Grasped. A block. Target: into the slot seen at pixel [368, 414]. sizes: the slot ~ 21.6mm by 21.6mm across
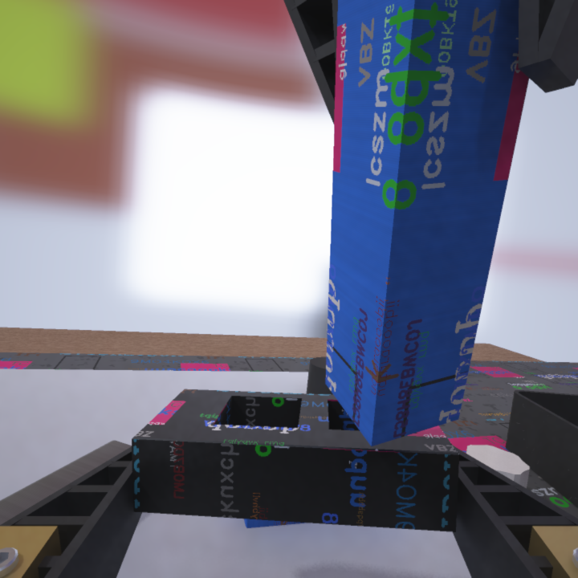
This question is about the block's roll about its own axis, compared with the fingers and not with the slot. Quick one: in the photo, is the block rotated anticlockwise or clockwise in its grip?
It's rotated clockwise in its grip.
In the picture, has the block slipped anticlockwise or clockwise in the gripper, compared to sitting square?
clockwise
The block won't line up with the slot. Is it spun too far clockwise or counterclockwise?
It's spun 24.8° too far counterclockwise.
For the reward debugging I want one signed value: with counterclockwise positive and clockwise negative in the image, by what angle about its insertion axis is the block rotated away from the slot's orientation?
24.8°
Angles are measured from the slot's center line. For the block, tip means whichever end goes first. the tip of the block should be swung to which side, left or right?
right
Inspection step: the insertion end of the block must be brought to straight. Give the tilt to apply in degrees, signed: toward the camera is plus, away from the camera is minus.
19.6°
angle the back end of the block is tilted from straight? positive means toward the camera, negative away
+19.6°
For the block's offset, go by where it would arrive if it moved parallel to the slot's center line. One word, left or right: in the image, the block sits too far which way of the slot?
right
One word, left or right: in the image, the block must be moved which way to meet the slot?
left
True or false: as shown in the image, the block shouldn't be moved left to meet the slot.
False
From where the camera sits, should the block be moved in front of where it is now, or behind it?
behind
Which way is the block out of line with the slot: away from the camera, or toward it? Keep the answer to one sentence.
It is out of line toward the camera.
